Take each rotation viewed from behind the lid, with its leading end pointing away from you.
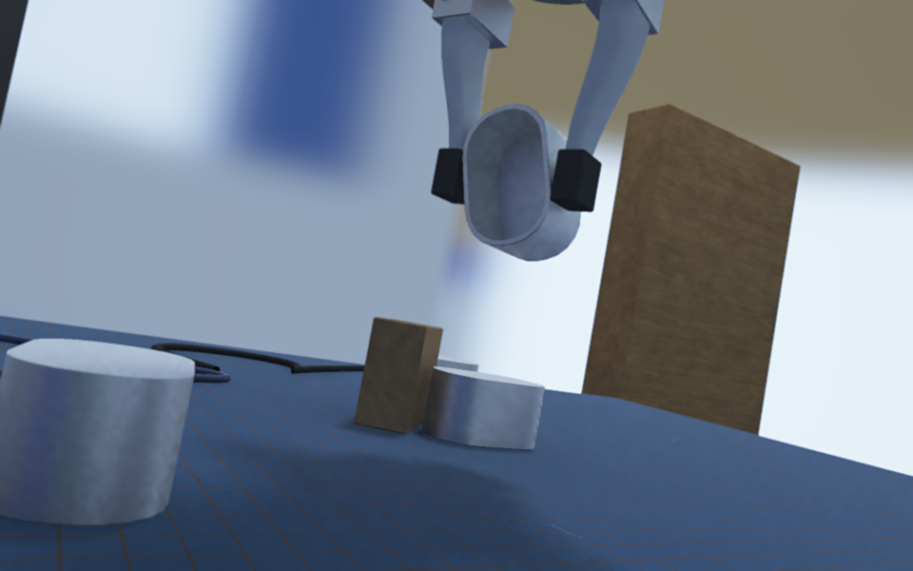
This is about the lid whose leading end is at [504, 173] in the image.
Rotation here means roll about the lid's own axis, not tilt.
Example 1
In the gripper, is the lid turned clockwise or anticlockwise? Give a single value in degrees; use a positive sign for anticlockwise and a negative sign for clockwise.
-15.9

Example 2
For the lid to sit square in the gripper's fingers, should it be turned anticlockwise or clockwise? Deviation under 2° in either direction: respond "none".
Anticlockwise
